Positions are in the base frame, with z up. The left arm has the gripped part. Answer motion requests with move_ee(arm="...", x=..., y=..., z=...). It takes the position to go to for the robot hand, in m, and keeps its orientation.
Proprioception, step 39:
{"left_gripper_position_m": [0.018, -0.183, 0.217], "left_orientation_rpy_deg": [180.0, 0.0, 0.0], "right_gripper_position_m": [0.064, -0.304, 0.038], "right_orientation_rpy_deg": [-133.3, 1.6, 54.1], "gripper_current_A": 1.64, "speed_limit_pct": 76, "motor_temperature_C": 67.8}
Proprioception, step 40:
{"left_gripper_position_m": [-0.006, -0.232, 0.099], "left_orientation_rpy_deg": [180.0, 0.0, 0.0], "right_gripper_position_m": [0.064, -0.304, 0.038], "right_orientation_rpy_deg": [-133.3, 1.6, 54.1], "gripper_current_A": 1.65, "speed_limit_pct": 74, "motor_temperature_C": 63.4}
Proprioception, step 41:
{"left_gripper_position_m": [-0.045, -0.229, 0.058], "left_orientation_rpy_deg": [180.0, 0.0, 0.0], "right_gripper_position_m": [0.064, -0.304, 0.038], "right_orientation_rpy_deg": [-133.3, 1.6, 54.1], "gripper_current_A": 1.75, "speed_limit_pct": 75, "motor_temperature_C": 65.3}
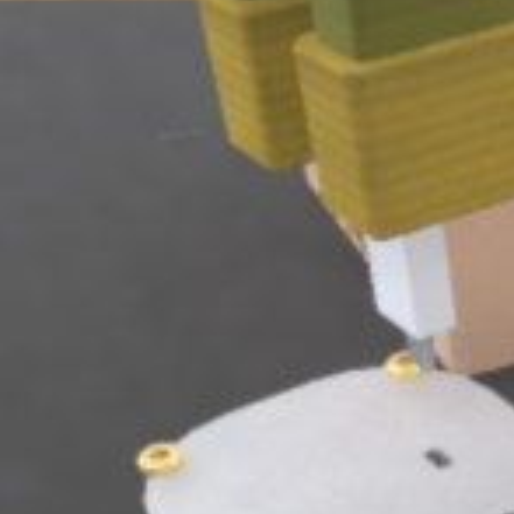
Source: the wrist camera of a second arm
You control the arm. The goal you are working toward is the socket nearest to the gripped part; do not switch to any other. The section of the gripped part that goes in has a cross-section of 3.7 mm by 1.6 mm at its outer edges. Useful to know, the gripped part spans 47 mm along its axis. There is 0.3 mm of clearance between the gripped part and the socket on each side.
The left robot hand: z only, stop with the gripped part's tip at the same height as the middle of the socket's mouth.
move_ee(arm="left", x=-0.045, y=-0.229, z=0.046)
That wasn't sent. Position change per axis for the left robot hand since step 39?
[-0.063, -0.046, -0.159]
